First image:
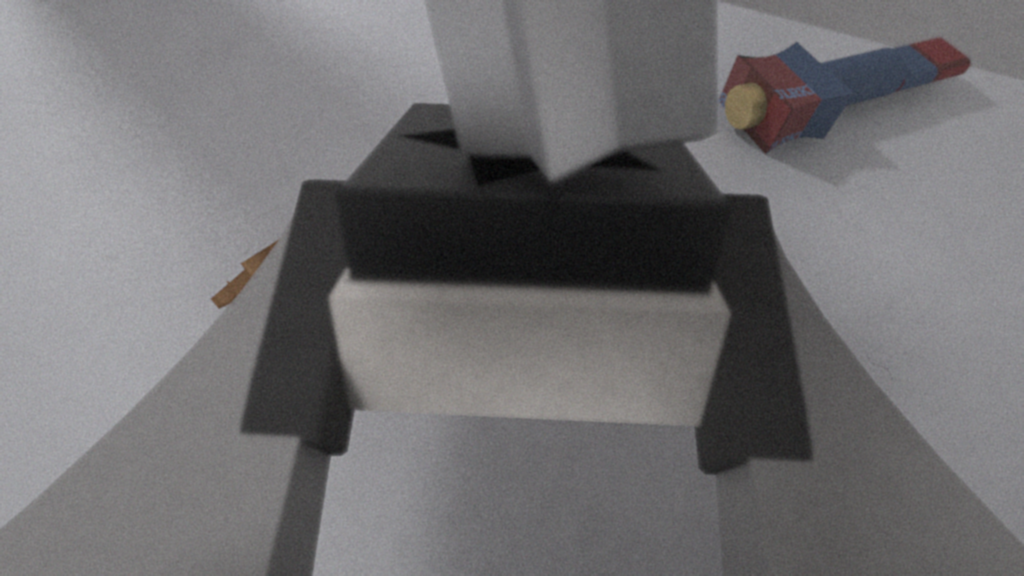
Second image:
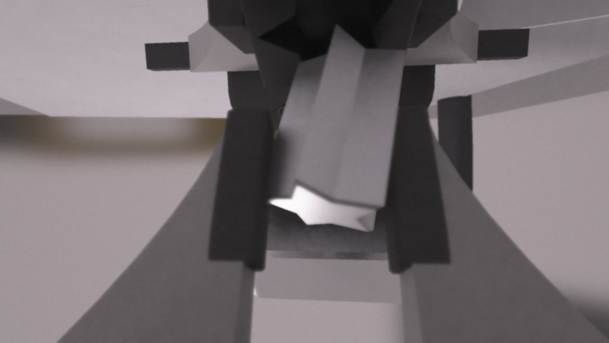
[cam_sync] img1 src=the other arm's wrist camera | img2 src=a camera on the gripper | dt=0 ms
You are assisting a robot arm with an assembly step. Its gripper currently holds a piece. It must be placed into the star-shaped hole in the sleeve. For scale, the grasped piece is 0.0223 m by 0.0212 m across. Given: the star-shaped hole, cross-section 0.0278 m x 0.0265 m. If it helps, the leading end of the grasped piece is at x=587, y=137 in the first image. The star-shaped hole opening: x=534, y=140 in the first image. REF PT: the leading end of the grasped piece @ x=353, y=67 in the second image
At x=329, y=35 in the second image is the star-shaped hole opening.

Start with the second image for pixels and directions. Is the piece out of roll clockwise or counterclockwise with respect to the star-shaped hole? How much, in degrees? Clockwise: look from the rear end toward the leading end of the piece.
0.5° counterclockwise
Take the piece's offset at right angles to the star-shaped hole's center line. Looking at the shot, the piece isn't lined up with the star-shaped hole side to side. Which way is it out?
Right
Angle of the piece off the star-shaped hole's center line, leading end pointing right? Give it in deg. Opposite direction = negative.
11.9
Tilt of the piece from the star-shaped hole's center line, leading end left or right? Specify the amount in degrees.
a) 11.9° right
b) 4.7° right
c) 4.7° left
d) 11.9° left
a
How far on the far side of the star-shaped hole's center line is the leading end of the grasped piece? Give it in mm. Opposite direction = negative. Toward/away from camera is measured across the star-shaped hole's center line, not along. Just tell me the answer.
7.0
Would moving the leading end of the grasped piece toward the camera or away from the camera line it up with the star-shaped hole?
Toward
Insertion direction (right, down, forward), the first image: [-0.02, 0.85, 0.52]
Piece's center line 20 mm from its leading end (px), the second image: x=335, y=149
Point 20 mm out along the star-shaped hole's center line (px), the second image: x=330, y=121
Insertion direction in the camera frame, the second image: [0.02, -0.91, 0.42]
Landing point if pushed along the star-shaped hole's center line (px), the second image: x=352, y=59
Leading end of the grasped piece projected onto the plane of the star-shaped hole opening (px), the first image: x=585, y=162
